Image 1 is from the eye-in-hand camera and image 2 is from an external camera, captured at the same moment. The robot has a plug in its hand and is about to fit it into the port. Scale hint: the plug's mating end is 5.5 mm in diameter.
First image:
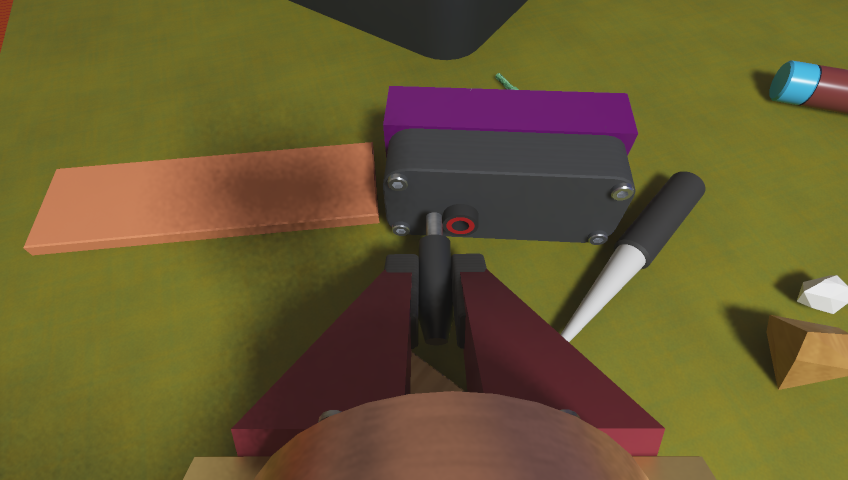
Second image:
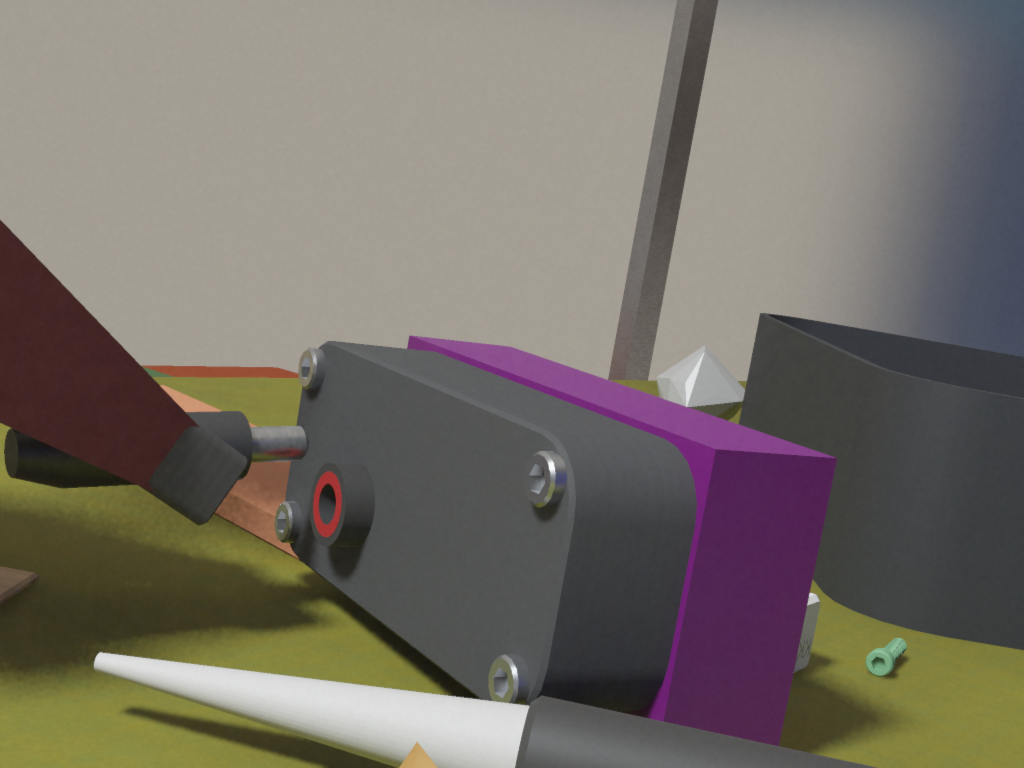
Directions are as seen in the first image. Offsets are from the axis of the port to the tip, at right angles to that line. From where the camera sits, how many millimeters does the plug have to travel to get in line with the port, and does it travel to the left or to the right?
9.4 mm, to the right
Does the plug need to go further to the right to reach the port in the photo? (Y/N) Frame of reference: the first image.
Y
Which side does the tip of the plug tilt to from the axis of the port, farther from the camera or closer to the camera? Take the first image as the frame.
Closer
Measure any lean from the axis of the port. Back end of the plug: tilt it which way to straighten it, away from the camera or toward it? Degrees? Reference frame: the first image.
Toward the camera, 5°
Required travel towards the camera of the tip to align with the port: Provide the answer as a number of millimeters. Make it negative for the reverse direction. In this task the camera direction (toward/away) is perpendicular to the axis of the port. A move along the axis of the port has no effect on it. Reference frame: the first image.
-7.4
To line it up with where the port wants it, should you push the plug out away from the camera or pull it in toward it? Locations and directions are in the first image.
Push out
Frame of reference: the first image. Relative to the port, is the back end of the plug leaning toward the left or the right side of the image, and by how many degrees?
Toward the right side, 4 degrees
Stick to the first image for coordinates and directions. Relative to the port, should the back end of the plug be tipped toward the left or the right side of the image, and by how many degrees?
Toward the left side, 4 degrees
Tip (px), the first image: (433, 214)
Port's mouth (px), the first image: (460, 225)
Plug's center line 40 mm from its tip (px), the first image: (436, 325)
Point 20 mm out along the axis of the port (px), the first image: (459, 274)
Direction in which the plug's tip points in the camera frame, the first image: [0.00, -0.87, 0.49]
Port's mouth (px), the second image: (327, 504)
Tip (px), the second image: (303, 443)
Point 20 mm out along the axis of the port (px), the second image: (201, 499)
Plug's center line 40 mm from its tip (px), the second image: (47, 451)
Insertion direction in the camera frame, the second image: [0.85, 0.08, 0.53]
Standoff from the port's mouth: 1.2 mm
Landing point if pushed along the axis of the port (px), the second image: (310, 443)
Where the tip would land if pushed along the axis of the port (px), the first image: (434, 212)
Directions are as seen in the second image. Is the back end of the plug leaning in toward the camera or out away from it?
toward
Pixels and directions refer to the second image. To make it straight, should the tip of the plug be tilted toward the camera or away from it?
The tip should be tilted 3° toward the camera.
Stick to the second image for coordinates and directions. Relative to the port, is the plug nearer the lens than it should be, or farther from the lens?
Farther
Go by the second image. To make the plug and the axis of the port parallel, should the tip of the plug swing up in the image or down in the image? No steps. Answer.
Down
